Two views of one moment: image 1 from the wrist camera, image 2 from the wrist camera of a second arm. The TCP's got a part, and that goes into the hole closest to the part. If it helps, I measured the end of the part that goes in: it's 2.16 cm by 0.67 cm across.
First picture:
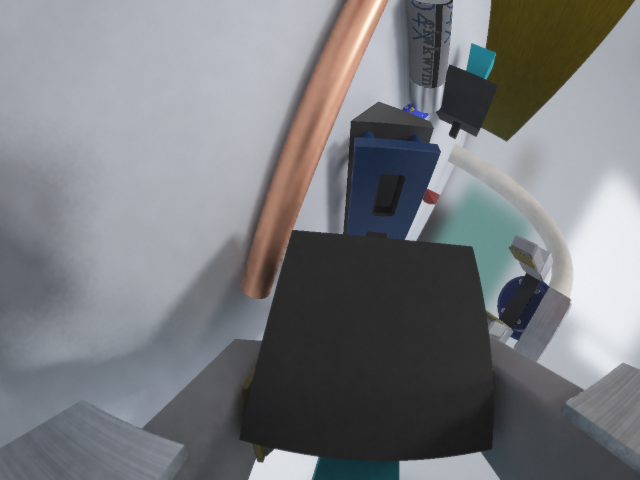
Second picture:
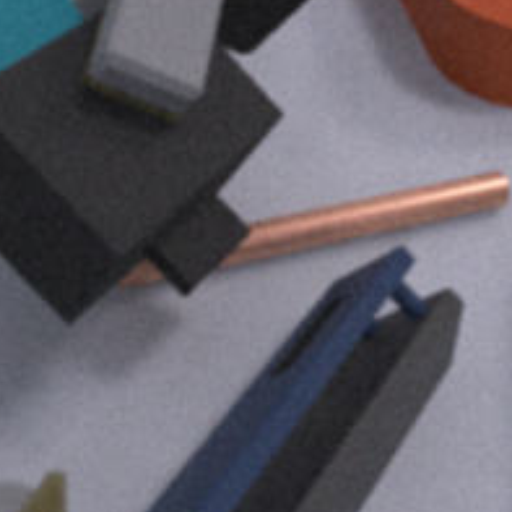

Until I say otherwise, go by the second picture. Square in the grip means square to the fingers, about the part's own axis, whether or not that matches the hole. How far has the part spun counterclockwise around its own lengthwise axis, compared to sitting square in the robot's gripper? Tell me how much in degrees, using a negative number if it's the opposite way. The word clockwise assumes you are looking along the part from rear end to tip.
0
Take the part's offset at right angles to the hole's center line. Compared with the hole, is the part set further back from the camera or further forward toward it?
Further back
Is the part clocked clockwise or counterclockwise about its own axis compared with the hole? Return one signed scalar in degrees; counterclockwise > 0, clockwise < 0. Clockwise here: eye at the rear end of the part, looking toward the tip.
1
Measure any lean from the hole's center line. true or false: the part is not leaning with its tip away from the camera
true
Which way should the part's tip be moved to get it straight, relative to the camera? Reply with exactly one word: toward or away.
away
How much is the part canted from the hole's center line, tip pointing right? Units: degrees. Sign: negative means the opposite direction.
1
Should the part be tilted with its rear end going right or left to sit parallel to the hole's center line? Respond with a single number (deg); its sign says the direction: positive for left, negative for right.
-1
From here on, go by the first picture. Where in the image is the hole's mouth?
(387, 197)
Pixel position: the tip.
(372, 250)
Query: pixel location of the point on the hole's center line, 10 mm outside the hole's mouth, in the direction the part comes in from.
(390, 217)
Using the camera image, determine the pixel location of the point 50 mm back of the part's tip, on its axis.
(360, 406)
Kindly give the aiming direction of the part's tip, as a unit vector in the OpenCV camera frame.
[0.14, -0.82, 0.55]
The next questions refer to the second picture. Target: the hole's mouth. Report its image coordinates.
(309, 334)
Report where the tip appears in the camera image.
(219, 264)
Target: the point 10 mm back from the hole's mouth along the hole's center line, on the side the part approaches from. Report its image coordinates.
(278, 300)
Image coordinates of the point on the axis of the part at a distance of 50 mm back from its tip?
(71, 107)
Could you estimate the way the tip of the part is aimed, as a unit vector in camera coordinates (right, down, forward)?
[0.70, 0.71, -0.11]
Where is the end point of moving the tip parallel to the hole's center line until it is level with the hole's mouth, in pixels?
(291, 343)
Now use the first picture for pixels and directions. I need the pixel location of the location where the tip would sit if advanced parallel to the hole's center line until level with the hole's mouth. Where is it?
(368, 197)
